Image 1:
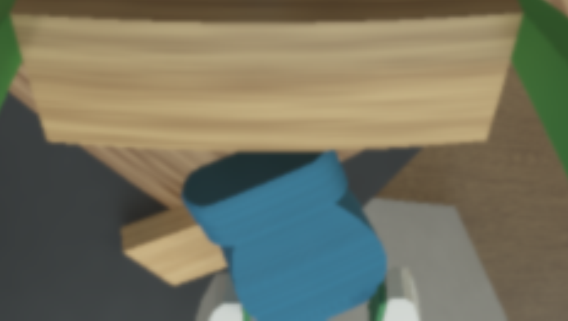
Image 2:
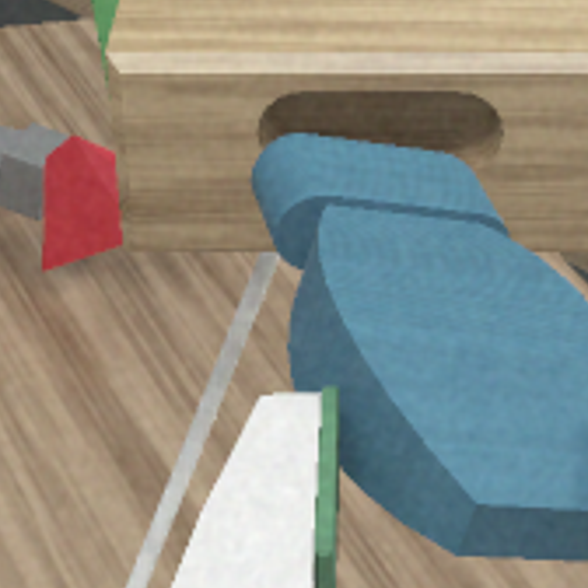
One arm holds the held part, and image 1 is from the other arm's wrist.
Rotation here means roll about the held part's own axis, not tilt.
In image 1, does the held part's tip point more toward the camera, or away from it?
Toward

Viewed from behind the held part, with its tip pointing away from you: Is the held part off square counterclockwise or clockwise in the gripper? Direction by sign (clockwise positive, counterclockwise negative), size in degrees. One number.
18
